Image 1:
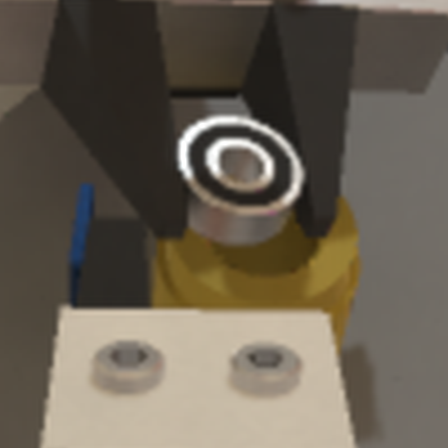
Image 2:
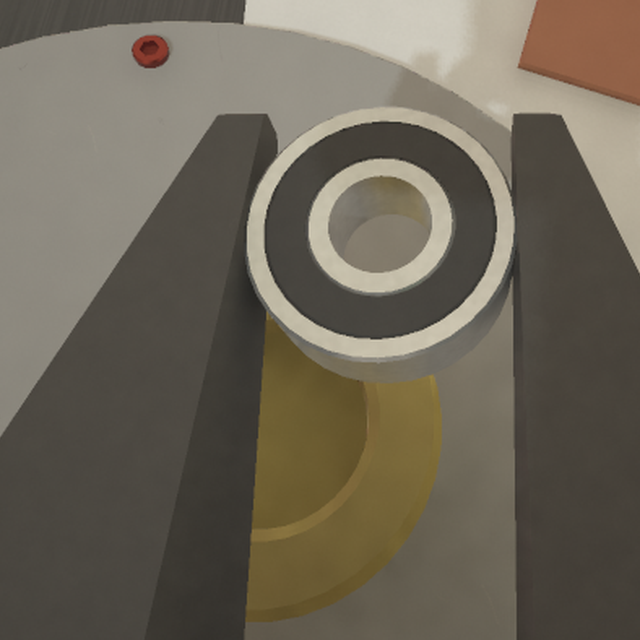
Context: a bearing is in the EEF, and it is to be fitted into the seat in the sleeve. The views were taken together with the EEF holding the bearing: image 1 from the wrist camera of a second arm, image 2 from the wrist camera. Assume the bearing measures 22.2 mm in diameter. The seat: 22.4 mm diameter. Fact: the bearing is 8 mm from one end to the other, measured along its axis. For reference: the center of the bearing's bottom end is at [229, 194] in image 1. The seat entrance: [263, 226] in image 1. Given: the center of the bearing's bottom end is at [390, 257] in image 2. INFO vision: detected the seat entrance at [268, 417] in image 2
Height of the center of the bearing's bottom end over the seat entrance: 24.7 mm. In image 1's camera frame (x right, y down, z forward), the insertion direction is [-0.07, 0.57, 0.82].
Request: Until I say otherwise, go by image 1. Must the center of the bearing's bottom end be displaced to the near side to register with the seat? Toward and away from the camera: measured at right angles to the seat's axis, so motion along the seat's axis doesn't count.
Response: no

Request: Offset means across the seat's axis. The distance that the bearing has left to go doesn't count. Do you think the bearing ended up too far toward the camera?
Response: Yes

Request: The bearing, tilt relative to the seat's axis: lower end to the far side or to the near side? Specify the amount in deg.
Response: near side, 1°

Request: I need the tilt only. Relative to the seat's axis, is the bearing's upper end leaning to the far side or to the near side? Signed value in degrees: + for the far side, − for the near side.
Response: 1

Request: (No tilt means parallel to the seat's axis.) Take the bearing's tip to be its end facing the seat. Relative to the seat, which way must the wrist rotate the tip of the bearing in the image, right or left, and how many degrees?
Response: Right, 9 degrees

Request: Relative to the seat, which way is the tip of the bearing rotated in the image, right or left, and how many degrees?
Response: Left, 9 degrees
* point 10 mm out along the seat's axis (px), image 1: [269, 193]
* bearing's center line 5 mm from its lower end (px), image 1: [236, 176]
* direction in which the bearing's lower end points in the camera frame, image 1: [-0.23, 0.56, 0.80]
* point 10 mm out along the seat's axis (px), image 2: [259, 405]
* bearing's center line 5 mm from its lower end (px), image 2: [384, 237]
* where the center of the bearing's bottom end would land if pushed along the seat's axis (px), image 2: [377, 320]
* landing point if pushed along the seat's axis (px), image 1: [217, 279]

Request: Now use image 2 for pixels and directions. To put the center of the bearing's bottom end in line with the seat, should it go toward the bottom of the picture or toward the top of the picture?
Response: down

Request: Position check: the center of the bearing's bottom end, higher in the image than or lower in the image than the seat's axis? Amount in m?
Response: higher, 0.0111 m

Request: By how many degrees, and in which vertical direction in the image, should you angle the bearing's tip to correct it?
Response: 2° up

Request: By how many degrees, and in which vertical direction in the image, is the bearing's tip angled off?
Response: 2° down
